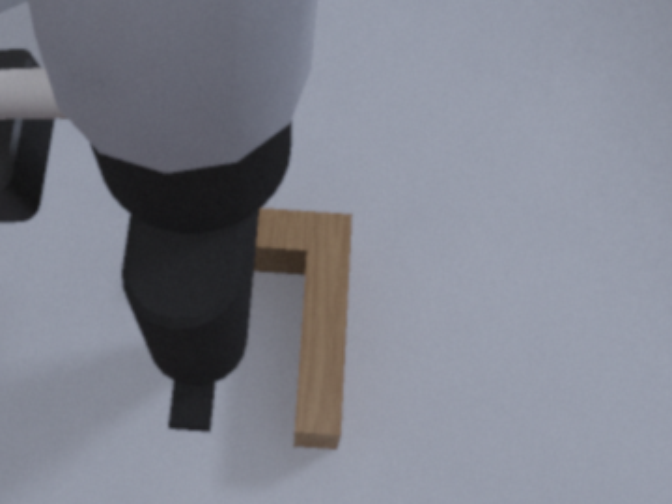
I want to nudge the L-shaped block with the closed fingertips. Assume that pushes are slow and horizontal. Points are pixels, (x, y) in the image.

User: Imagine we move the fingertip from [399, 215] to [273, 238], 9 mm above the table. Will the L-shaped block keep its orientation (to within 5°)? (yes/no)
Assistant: no
